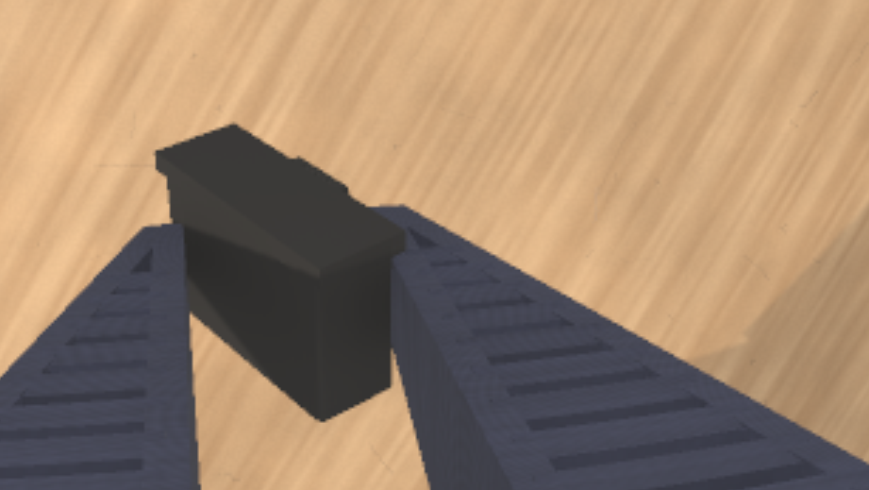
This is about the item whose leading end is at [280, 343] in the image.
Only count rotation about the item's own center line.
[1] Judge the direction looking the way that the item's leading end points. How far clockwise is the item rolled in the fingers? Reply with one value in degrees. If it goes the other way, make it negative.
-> -30
